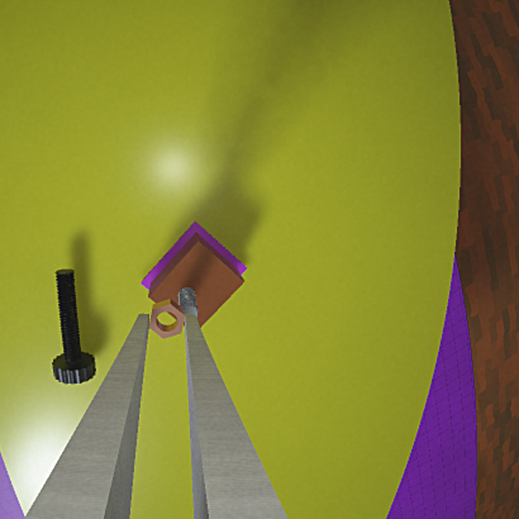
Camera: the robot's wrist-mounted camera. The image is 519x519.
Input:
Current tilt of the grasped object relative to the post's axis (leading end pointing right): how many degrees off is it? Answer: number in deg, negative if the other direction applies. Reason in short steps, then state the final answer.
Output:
Leading end at x=167, y=315
10 mm back along its center line: x=166, y=325
If it were straight, that would be at x=166, y=325
The difference has a component of 0.0 px left
At about 2.66 px/mm, that's 0.0 / 2.66 = 0.0 mm
Its tail end leans asin(0.0 / 10) = 0° that way
Final answer: 0

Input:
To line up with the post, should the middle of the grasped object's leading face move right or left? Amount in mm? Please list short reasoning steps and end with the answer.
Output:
Leading end at x=167, y=315, post at x=188, y=314
Gap along the axis ≈ 2.1 mm
Pushed straight on, it lands at x=167, y=313
Its miss has a component of 21.3 px left
Scale that way ≈ 2.47 px/mm
Offset = 21.3 / 2.47 = 8.6 mm
Final answer: 8.6 mm right

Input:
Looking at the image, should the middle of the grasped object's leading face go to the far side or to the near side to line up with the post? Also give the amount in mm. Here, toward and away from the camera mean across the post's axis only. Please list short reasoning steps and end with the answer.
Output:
Leading end at x=167, y=315, post at x=188, y=314
Gap along the axis ≈ 2.1 mm
Pushed straight on, it lands at x=167, y=313
Its miss has a component of 1.1 px to the near side
Scale that way ≈ 2.31 px/mm
Offset = 1.1 / 2.31 = 0.5 mm
Final answer: 0.5 mm to the far side

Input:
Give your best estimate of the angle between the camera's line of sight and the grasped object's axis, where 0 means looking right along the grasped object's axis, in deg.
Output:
21

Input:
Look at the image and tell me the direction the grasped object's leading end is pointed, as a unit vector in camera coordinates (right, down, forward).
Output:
[-0.02, -0.29, 0.96]

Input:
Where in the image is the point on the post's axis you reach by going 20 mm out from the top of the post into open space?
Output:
x=190, y=333

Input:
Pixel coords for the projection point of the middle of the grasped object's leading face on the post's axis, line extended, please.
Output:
x=188, y=315
